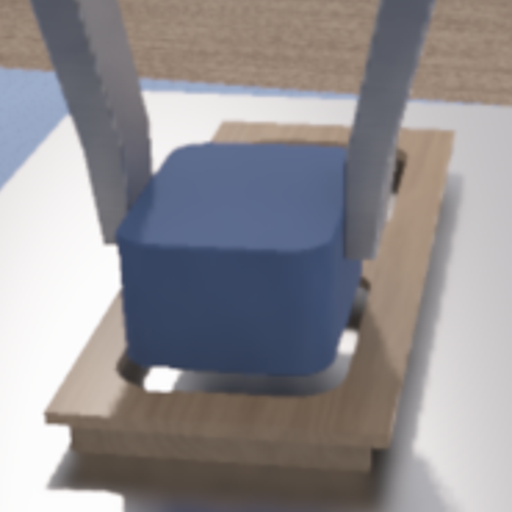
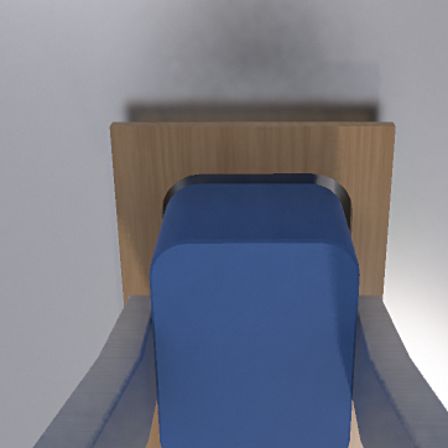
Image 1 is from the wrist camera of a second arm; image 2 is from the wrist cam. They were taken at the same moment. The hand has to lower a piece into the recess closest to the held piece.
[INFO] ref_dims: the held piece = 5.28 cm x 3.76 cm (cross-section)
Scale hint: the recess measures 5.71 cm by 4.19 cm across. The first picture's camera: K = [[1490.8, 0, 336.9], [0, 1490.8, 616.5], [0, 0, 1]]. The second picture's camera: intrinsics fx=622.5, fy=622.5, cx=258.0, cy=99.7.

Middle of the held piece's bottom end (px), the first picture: x=250, y=311
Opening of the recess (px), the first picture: x=249, y=323
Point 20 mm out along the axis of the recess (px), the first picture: x=245, y=222
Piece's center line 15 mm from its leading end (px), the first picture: x=247, y=234
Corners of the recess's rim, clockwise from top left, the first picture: x=175, y=259, x=376, y=270, x=338, y=400, x=103, y=386
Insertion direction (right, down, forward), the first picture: [0.00, 0.81, 0.59]
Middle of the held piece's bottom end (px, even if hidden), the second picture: x=254, y=290
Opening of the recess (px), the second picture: x=257, y=287
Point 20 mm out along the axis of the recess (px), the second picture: x=257, y=347
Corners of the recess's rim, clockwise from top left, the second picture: x=159, y=173, x=354, y=173, x=343, y=387, x=171, y=387
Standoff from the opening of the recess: 3.4 mm
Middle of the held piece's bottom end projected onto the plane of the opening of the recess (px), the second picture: x=254, y=281
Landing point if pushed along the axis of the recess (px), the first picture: x=251, y=327
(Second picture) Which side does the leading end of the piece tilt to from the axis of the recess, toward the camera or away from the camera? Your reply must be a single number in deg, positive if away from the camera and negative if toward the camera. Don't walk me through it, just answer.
0
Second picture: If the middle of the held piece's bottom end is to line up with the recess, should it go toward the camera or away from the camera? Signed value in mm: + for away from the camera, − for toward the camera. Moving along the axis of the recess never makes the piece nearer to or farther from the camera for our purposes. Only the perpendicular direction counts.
+1.6
